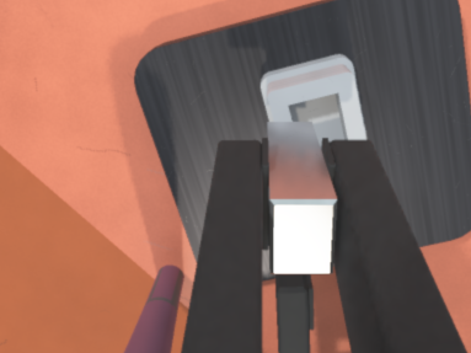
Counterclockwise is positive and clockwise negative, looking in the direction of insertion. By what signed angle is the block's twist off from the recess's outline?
-14°
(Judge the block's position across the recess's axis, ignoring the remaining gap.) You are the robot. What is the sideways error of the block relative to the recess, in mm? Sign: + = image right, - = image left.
-10 mm
